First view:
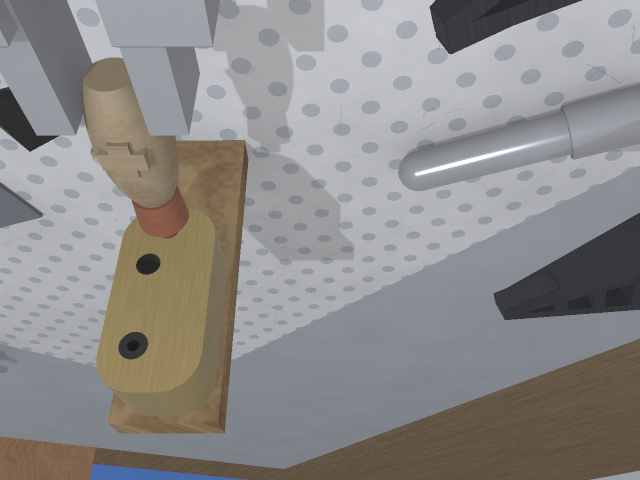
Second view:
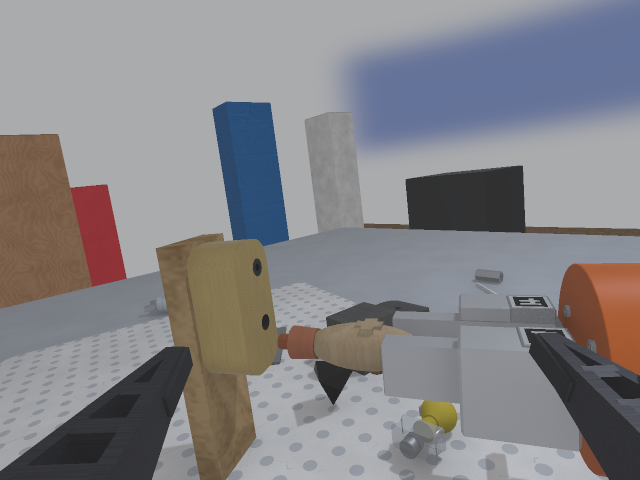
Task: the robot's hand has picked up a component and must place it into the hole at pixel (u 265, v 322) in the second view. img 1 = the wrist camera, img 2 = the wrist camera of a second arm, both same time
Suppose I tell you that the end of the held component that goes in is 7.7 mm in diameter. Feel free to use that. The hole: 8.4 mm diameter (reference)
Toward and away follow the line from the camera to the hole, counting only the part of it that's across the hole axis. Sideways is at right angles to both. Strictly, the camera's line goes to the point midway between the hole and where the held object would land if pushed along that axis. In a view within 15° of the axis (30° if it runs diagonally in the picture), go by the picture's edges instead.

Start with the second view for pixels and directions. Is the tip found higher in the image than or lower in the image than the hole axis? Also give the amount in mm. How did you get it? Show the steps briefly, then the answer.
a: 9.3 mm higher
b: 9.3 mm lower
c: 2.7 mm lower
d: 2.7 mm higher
Tip at (280, 341), hole at (265, 322)
Gap along the axis ≈ 12.0 mm
Pushed straight in, it lands at (259, 340)
Its miss has a component of 18.6 px toward the bottom of the picture
Scale that way ≈ 1.99 px/mm
Offset = 18.6 / 1.99 = 9.3 mm
Answer: b
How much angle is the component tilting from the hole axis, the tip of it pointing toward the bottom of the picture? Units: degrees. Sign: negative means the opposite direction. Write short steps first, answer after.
Tip at (280, 341)
30 mm back along its center line: (338, 344)
If it were straight, that would be at (338, 342)
The difference has a component of 2.0 px toward the bottom of the picture
At about 2.2 px/mm, that's 2.0 / 2.2 = 0.9 mm
Its tail end leans asin(0.9 / 30) = 2° that way, so its tip points toward the top of the picture
Answer: -2
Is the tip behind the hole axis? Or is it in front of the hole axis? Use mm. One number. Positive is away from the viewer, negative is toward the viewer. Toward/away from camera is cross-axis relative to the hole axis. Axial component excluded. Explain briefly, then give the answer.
The second view: tip at (280, 341), hole at (265, 322)
The first view: tip at (168, 229), hole at (148, 264)
Let g be the gap along the axis, d the offset away from the second view's camera, and s the offset downward in the second view
s ≈ 9.3 mm
In the second view it looks 7.8 mm out along the axis: 0.88 g + 0.47 d - 0.01 s = 7.8
In the first view it looks 11.0 mm across the axis (right is positive): -0.56 d + 0.83 s = 11.0
Solving: g = 12.1 mm, d = -5.9 mm
Answer: -5.9
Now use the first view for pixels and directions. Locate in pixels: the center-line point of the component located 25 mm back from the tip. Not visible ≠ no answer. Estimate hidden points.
(150, 181)
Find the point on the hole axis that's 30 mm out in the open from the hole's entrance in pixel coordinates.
(121, 213)
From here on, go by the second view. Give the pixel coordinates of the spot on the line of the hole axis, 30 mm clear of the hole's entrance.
(319, 322)
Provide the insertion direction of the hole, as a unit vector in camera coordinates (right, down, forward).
[-0.94, 0.06, 0.34]
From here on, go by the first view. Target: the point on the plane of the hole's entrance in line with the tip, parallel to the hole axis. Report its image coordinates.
(176, 248)
